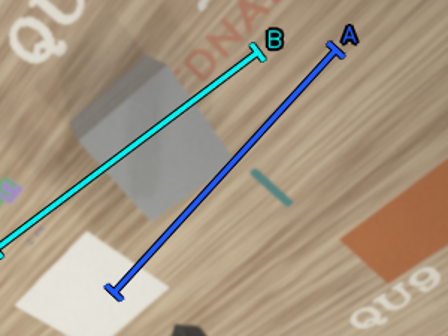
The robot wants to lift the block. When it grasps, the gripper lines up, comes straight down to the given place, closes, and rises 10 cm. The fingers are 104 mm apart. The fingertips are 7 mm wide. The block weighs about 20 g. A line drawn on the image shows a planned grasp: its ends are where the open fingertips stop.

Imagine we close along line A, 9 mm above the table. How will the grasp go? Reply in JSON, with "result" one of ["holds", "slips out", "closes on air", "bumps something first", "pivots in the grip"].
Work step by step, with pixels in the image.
Open fingertips: [113, 292] and [335, 50]
Way in: clear.
Between the pads: nothing. They close 3 mm to the side of it.
Answer: {"result": "closes on air"}
